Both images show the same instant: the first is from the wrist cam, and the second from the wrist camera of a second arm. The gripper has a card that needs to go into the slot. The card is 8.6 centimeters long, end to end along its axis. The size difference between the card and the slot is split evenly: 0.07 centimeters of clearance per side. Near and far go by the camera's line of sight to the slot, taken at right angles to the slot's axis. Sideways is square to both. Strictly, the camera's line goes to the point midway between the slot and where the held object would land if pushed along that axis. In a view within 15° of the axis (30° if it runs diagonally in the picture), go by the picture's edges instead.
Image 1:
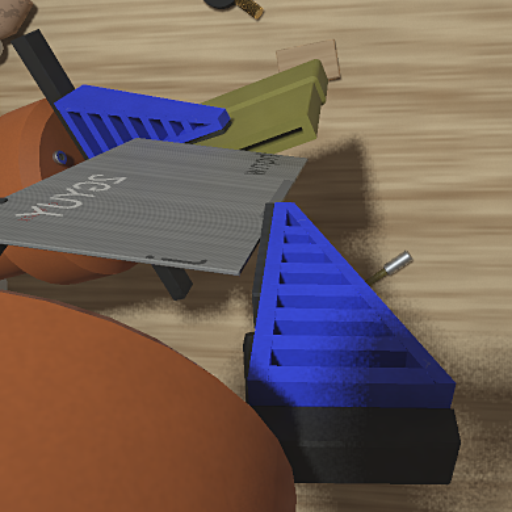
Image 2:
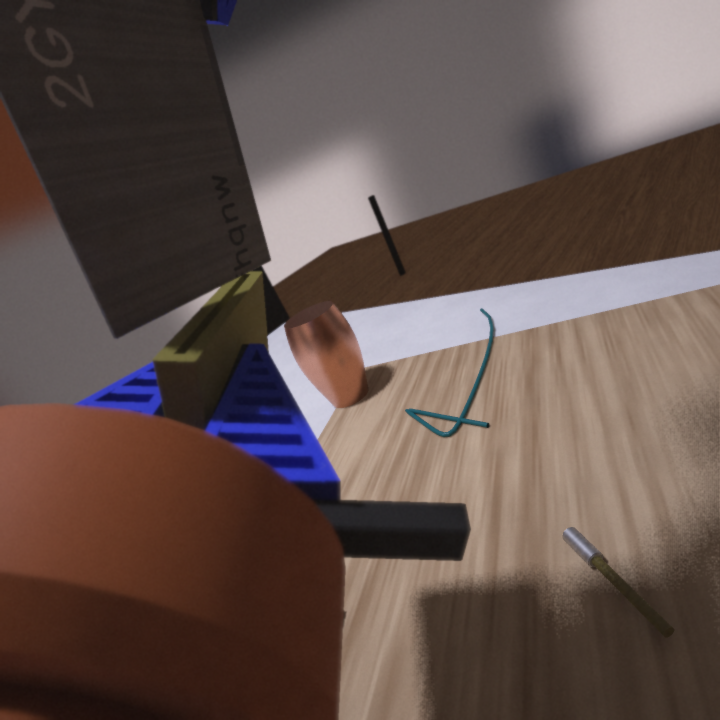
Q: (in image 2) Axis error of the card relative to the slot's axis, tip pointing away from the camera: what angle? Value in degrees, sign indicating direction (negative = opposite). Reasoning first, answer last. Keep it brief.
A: If it were straight, the card would be seen about 72° from end-on
It's seen about 76° from end-on
Its rear end leans 76 - 72 = 4° further from the camera, so its tip points nearer to the camera
Final answer: -4
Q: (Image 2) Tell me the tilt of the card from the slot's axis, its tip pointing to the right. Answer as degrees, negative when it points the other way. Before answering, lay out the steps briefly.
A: Tip at [206, 293]
50 mm back along its center line: [126, 63]
If it were straight, that would be at [172, 58]
The difference has a component of 48.7 px to the left
At about 5.29 px/mm, that's 48.7 / 5.29 = 9.2 mm
Its rear end leans asin(9.2 / 50) = 11° that way, so its tip points to the right
Final answer: 11
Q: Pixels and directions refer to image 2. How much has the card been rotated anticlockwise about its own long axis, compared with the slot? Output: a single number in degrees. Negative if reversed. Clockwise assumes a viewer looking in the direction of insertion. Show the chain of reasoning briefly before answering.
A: Across its tip, its midline runs from [121, 336] to [267, 262]
Matched to the slot, that would run from [166, 333] to [233, 266]
So it's rolled about 26° clockwise
Final answer: -26
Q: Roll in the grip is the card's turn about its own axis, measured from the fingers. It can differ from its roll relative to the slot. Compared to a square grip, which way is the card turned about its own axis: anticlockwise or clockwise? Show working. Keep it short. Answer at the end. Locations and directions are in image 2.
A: Across its tip, its midline runs from [121, 336] to [267, 262]
Square in the fingers, that would run from [126, 336] to [262, 262]
So it's rolled about 4° clockwise
Final answer: clockwise
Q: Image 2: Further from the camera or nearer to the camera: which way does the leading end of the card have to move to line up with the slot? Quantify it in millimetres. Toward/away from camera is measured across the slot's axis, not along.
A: 3.4 mm nearer
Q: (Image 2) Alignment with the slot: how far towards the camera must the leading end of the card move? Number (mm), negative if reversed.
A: 3.4
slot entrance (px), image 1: [222, 159]
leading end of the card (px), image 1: [221, 149]
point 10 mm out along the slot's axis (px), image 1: [215, 172]
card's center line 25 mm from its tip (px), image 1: [196, 168]
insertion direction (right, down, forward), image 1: [0.04, -0.48, 0.88]
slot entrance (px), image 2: [220, 305]
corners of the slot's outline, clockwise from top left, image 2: [243, 274], [250, 274], [185, 353], [174, 353]
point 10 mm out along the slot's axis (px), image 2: [215, 266]
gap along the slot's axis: 2.4 mm
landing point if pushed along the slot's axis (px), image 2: [208, 301]
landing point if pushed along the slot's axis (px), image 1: [223, 146]
